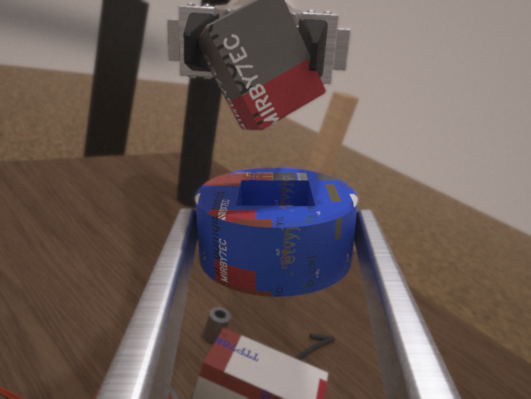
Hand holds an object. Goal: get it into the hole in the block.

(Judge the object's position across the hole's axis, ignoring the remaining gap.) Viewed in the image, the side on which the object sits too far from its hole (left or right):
Right
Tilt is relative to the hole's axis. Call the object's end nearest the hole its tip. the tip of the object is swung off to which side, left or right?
right
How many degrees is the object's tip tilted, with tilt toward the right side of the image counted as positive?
28°
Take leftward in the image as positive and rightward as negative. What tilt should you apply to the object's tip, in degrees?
28°
